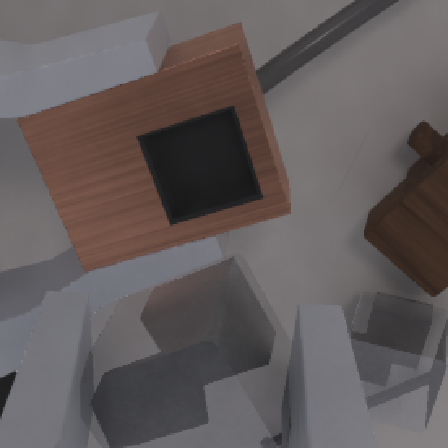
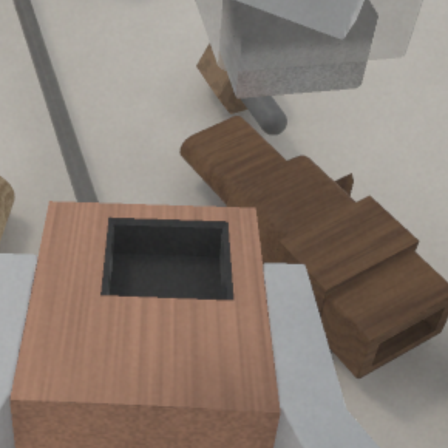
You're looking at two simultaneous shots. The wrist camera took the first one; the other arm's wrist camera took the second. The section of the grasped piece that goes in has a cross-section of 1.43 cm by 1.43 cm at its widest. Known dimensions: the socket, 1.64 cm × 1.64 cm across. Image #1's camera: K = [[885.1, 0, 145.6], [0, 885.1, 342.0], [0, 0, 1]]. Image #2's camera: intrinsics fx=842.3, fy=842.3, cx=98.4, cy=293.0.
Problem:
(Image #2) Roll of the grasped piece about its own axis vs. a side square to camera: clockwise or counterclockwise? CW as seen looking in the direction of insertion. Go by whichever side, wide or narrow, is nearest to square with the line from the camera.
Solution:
counterclockwise
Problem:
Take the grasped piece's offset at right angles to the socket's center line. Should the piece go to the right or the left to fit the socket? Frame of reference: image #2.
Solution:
It should go to the left.
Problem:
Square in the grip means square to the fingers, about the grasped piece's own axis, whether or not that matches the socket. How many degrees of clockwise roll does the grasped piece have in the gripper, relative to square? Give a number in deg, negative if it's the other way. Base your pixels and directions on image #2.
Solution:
-32
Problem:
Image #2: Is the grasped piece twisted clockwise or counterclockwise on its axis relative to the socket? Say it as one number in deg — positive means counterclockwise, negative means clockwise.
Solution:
10
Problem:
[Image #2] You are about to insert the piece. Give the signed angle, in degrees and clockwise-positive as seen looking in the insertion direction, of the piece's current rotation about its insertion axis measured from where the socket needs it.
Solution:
-10°
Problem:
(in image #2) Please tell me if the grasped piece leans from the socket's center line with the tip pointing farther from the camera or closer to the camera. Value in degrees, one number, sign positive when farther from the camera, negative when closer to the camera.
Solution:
8
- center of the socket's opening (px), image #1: (200, 167)
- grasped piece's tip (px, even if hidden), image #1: (215, 308)
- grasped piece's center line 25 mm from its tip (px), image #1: (182, 406)
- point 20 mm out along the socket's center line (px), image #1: (193, 213)
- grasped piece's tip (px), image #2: (281, 59)
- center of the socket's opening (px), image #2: (167, 256)
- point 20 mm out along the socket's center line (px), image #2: (174, 132)
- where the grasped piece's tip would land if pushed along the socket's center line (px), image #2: (253, 258)
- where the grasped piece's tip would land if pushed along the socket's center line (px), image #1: (222, 226)
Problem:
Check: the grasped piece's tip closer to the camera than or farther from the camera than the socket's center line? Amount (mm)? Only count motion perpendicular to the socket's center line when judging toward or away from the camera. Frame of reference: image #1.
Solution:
farther, 10.9 mm
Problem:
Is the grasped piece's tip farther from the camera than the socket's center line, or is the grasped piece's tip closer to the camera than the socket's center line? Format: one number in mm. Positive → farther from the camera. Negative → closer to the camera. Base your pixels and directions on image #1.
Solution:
10.9
